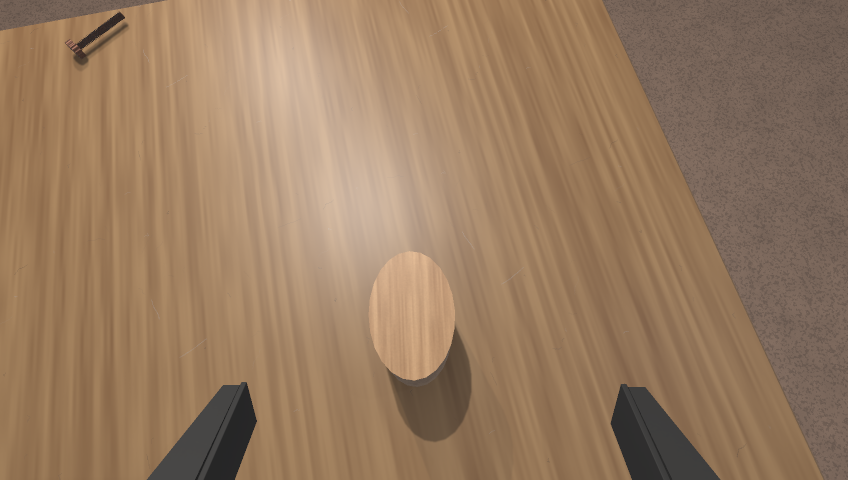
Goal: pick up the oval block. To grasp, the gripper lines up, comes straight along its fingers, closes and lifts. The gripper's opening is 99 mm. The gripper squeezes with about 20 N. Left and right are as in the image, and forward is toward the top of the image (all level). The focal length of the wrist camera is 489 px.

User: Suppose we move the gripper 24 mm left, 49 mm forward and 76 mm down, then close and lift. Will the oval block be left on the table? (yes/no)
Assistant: no

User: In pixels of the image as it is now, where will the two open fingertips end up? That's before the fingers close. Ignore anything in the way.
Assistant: (269, 294) and (487, 294)

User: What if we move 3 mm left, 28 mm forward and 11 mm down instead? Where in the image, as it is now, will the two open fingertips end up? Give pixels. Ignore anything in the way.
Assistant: (266, 309) and (580, 310)

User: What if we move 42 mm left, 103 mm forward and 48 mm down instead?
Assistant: (224, 158) and (449, 158)

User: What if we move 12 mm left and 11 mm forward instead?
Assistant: (214, 360) and (566, 362)

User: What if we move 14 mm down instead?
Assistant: (268, 403) and (598, 404)

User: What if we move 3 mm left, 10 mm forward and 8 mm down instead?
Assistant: (254, 365) and (590, 367)

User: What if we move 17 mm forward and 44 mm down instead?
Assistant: (299, 356) and (566, 357)
